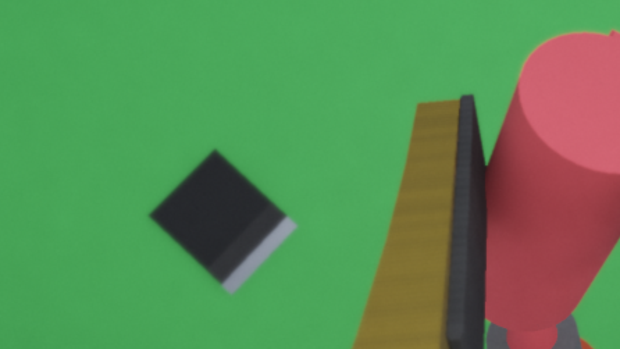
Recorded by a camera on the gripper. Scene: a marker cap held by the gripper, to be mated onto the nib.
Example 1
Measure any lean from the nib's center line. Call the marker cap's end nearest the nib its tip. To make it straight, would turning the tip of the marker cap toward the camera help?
Yes
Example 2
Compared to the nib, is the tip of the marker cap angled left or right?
Left.
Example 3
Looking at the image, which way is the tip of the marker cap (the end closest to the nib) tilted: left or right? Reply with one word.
left
